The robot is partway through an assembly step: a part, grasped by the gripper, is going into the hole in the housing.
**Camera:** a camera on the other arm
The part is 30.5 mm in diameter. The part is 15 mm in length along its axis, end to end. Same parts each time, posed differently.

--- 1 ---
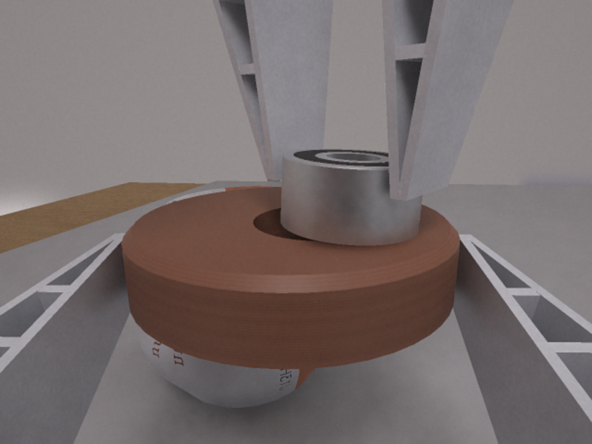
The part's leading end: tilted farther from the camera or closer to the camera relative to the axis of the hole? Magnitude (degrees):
0.0°
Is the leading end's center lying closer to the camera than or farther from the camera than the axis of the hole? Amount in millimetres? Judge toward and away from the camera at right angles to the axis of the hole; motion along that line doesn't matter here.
closer, 5 mm
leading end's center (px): x=348, y=223
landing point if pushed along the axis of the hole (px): x=348, y=226
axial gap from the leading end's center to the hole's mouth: 1 mm

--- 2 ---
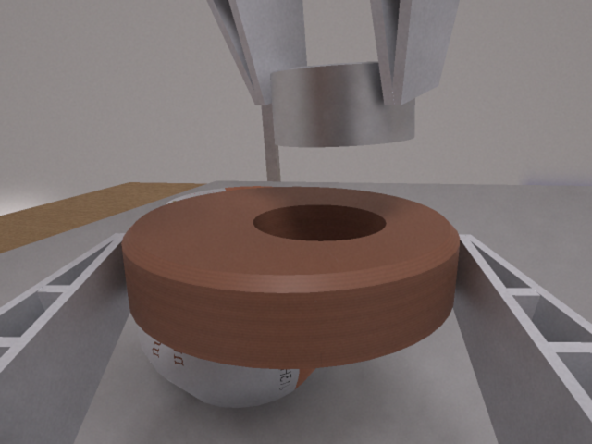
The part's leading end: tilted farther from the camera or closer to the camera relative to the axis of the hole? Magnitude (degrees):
closer, 0.4°
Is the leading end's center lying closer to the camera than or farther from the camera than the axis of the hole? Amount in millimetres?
closer, 1 mm
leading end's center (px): x=343, y=139
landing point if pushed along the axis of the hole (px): x=341, y=222
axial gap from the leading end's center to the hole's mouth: 19 mm

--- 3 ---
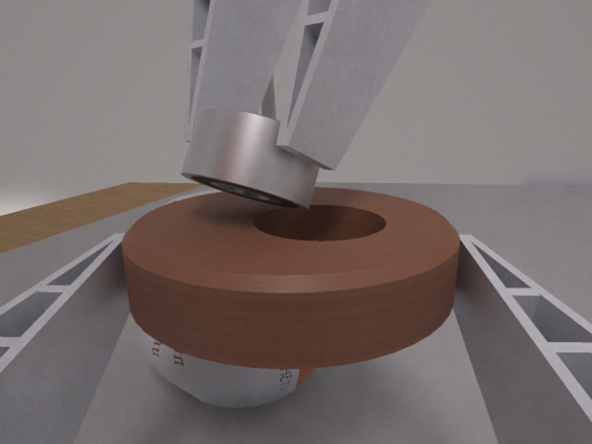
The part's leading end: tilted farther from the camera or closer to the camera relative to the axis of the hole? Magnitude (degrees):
closer, 18.7°
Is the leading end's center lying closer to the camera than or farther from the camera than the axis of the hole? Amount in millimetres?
farther, 2 mm
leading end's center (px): x=245, y=193
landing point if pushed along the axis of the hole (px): x=246, y=219
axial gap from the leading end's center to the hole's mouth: 6 mm

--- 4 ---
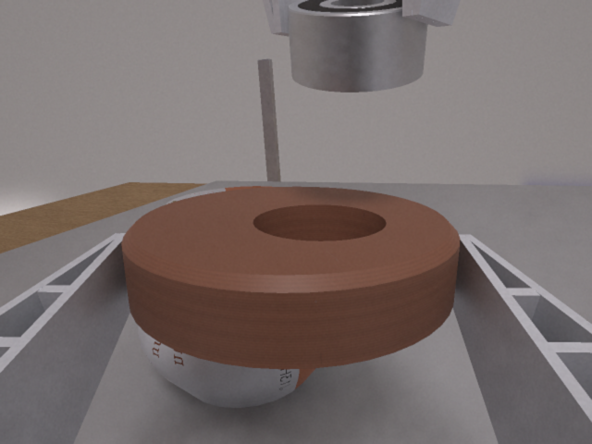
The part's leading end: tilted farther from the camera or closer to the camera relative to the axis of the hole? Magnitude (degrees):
farther, 18.5°
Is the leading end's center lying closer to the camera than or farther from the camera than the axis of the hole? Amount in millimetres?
farther, 10 mm
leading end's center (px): x=356, y=71
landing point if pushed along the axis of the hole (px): x=352, y=210
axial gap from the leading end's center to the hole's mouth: 34 mm

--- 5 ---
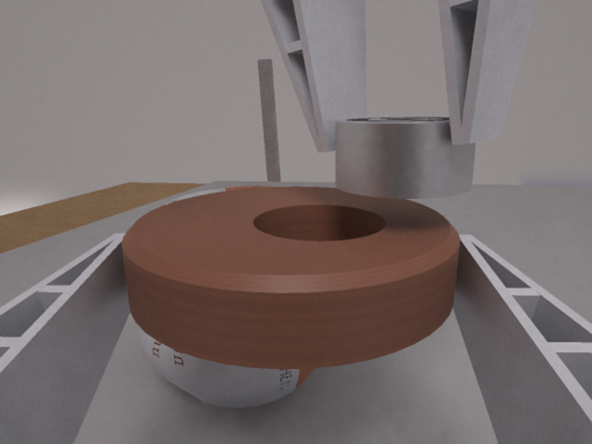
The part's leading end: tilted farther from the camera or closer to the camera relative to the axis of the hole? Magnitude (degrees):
closer, 0.6°
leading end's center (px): x=401, y=184
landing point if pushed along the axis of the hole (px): x=399, y=220
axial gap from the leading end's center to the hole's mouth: 8 mm

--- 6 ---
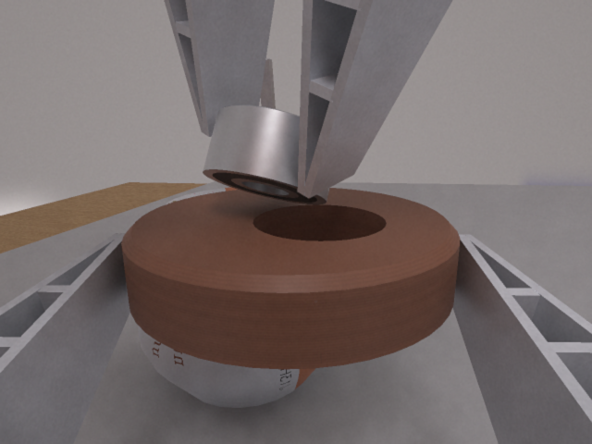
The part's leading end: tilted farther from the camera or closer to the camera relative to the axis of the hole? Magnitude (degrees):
closer, 21.0°
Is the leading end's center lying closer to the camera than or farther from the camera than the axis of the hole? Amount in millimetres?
farther, 5 mm
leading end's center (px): x=265, y=188
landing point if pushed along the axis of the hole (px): x=265, y=215
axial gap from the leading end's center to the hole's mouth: 7 mm

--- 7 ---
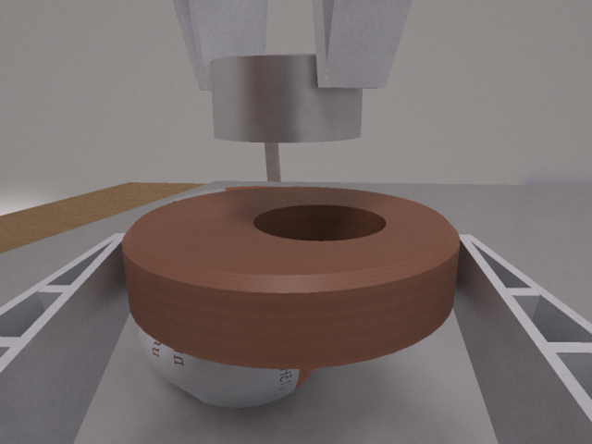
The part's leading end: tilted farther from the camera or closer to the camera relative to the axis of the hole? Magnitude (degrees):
0.0°
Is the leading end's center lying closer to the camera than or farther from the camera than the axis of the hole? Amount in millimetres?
closer, 6 mm
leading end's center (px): x=287, y=135
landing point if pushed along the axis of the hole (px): x=289, y=228
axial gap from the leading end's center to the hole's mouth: 20 mm

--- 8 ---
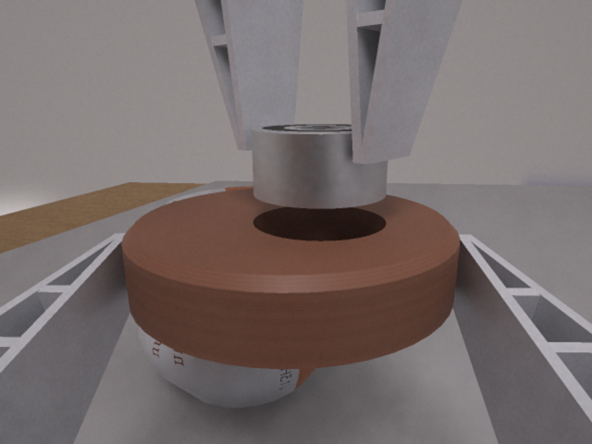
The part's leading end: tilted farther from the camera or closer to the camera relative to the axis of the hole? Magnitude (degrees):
0.0°
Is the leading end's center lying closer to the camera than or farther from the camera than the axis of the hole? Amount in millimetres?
0 mm
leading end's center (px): x=319, y=192
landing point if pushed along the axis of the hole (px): x=319, y=220
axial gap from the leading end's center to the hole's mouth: 7 mm
